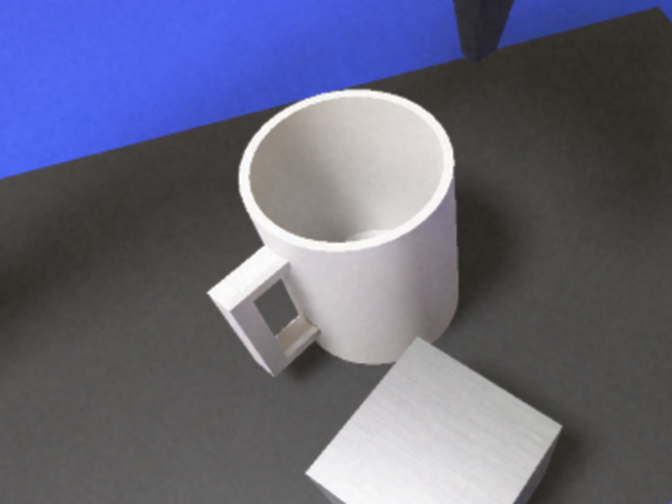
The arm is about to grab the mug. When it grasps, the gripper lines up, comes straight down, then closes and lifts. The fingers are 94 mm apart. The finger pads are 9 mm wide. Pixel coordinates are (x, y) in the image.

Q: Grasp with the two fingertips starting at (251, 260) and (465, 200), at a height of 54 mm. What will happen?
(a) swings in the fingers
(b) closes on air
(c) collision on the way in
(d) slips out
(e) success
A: e
